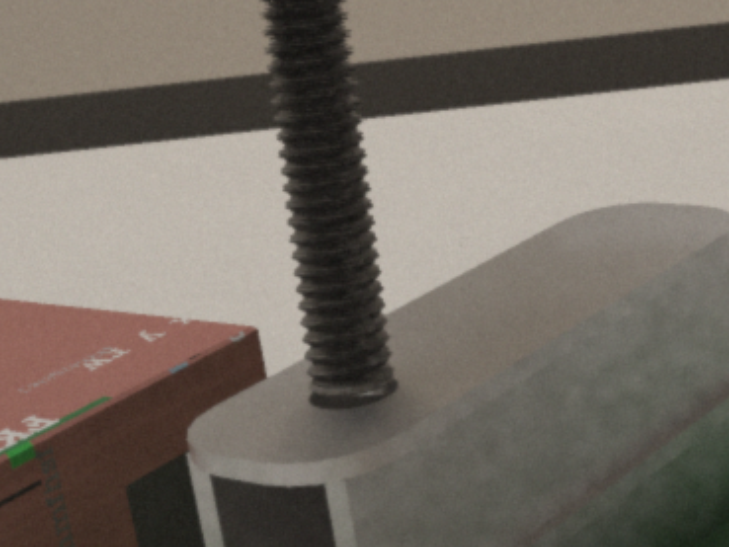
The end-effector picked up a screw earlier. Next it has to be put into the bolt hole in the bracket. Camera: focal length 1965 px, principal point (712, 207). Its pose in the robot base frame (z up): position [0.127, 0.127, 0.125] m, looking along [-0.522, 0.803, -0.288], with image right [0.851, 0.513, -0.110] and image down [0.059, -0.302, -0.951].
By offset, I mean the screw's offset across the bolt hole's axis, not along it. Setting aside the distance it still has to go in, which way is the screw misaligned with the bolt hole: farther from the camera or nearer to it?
Farther
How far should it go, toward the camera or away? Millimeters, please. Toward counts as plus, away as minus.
+1.0 mm
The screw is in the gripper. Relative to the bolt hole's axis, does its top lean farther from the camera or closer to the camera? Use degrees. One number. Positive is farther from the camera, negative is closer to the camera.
4
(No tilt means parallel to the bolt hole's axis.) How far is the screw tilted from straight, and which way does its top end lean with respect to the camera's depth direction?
4 degrees, top end away from the camera
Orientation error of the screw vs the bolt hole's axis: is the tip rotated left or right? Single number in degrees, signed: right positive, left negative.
-3
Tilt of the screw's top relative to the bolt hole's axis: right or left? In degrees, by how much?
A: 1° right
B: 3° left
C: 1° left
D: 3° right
D
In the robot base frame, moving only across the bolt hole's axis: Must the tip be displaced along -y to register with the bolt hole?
yes
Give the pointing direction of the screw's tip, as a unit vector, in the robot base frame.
[0.02, -0.09, -1.00]
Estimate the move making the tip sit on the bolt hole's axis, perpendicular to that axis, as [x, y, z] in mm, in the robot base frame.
[0.7, -0.7, 0.0]
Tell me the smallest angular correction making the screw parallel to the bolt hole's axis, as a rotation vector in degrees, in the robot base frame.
[5, 1, 0]
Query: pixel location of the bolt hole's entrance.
(353, 391)
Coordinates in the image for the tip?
(352, 384)
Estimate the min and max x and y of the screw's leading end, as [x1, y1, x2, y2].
[310, 372, 393, 397]
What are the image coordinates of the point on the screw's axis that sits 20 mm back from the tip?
(330, 214)
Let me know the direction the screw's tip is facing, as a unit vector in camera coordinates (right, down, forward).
[0.08, 0.98, 0.21]
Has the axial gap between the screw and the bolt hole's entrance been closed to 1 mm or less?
yes
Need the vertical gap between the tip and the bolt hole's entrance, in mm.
0.5
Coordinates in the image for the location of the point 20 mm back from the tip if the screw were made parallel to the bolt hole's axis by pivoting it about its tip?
(322, 219)
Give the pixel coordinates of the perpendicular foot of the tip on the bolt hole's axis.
(352, 387)
